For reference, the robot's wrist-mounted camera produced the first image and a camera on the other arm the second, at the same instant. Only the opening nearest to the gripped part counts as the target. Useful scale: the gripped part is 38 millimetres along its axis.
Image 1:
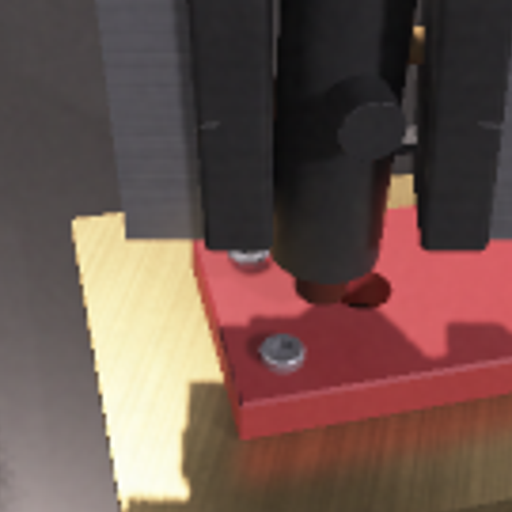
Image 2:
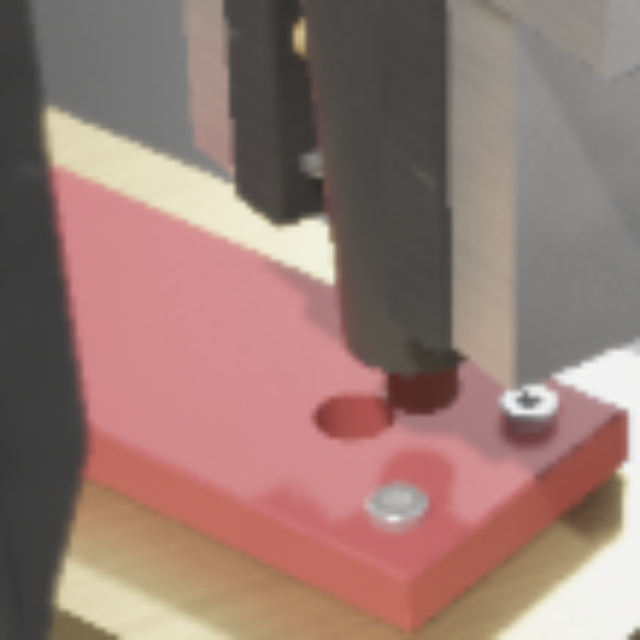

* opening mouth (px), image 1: [362, 289]
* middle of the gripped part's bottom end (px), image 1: [320, 288]
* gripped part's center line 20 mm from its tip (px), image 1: [335, 126]
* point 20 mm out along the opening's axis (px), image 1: [373, 134]
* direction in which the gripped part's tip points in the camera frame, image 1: [-0.07, 0.78, 0.62]
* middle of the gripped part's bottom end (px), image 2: [423, 395]
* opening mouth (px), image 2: [354, 416]
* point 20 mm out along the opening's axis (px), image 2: [338, 188]
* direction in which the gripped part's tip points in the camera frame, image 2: [0.03, 0.79, 0.61]
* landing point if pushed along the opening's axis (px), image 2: [425, 427]
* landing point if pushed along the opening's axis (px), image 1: [319, 309]
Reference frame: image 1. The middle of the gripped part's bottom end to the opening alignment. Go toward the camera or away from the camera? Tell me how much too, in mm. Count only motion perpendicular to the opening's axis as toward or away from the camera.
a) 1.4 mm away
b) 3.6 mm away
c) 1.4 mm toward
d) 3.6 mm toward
b
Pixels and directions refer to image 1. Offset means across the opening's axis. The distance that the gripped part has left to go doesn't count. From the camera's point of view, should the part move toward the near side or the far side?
Toward the far side.
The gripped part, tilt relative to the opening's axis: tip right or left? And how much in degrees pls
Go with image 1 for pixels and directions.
left, 2.1 deg
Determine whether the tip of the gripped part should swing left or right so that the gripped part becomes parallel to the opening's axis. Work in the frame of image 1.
right
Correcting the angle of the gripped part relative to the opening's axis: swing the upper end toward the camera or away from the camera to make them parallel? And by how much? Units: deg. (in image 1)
toward, 1.1 deg
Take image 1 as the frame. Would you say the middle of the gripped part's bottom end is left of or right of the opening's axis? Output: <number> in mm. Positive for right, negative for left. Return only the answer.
-4.4
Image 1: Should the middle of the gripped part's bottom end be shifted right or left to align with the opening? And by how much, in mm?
right, 4.4 mm
